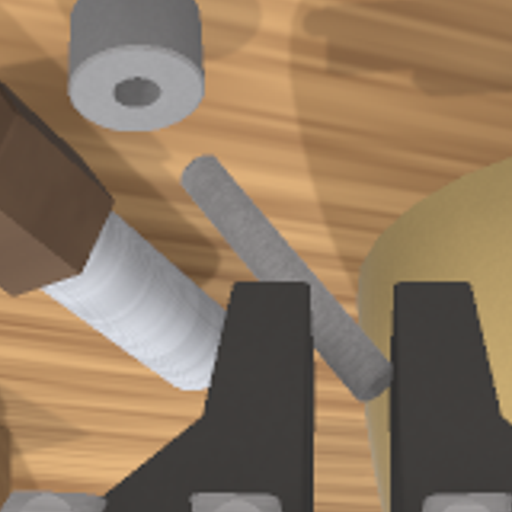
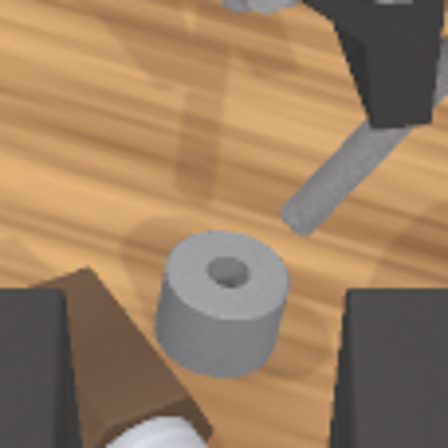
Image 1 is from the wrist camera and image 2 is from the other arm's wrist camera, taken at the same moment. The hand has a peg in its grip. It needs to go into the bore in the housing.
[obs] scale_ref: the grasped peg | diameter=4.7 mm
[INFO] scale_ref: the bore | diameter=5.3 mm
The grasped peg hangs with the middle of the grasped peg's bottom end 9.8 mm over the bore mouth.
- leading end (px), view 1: (197, 169)
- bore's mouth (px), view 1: (136, 92)
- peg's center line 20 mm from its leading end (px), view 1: (307, 302)
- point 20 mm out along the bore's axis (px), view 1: (142, 249)
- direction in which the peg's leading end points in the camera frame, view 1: [-0.60, -0.65, 0.47]
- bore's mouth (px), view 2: (228, 271)
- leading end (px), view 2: (294, 222)
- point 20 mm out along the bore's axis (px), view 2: (256, 149)
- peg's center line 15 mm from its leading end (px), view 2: (376, 137)
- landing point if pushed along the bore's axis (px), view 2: (279, 281)
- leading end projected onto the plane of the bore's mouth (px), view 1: (192, 97)
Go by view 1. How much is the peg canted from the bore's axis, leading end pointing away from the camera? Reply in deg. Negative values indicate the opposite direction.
4.3
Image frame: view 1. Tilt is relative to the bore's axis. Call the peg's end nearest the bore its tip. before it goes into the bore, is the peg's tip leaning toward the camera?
no
